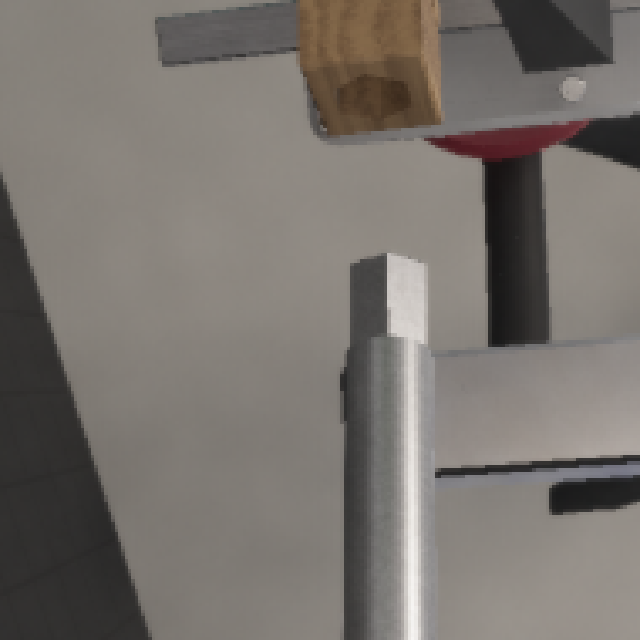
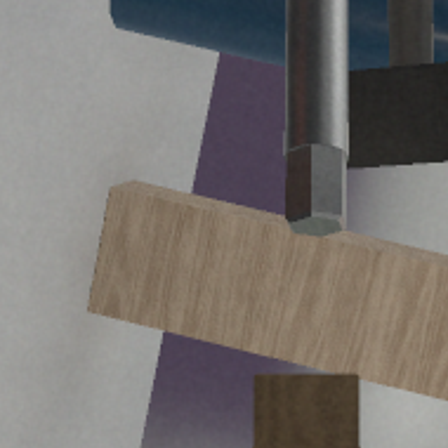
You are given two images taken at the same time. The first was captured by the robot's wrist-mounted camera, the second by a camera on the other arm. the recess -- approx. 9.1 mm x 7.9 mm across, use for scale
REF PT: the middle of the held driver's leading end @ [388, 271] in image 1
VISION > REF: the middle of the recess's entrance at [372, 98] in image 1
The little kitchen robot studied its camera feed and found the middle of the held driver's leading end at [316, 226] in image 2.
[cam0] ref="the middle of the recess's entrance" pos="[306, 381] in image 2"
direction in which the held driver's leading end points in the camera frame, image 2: [0.00, 0.95, -0.31]
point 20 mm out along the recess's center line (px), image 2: [306, 231]
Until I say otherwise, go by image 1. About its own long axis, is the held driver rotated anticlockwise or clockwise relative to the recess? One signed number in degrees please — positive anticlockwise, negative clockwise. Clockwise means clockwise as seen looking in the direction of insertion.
-9.9
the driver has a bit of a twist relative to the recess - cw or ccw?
cw
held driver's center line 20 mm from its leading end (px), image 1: [388, 447]
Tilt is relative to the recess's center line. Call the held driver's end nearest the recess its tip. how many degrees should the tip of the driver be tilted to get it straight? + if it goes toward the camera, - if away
+5.7°
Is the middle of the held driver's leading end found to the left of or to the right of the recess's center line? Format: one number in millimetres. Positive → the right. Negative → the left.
1
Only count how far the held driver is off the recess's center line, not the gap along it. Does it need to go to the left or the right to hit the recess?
left
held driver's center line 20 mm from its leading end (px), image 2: [316, 91]
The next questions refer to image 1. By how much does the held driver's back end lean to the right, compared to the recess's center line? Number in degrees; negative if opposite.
-0.7
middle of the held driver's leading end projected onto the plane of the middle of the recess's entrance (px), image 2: [316, 381]
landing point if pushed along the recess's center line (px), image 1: [384, 96]
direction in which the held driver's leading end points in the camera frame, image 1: [0.00, -0.91, 0.42]
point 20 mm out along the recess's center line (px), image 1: [375, 267]
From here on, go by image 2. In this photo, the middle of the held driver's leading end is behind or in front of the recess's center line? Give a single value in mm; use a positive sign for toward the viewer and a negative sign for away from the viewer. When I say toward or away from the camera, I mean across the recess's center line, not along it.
0
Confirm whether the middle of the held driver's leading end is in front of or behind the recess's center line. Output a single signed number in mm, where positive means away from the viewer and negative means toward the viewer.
0
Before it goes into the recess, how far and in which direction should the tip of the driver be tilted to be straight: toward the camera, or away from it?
5.7° away from the camera
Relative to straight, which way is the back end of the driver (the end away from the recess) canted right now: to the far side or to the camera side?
Far side
